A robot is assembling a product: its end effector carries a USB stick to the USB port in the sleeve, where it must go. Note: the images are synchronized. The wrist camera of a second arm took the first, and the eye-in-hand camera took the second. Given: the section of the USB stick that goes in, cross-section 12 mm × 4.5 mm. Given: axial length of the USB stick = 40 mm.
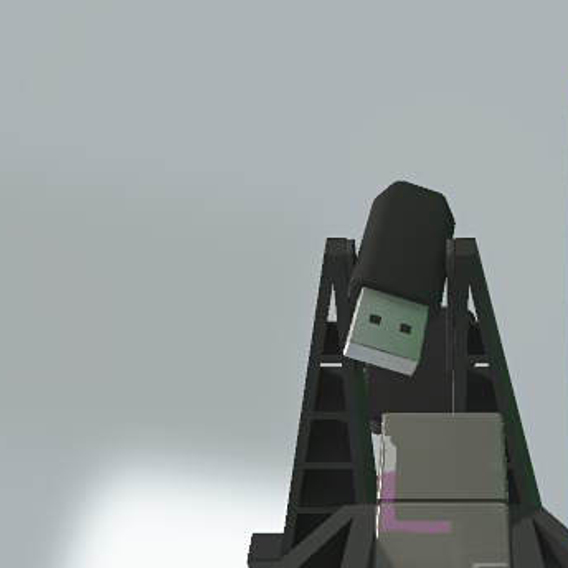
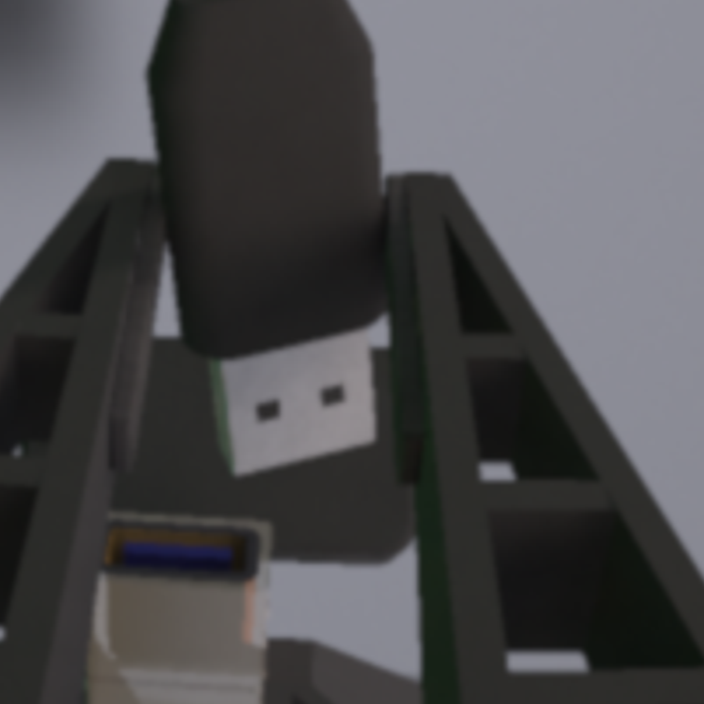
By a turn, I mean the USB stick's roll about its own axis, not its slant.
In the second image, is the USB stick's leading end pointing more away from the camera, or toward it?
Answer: away
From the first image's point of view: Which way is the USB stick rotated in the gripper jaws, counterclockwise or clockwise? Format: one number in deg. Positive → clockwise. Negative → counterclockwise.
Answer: 17.9
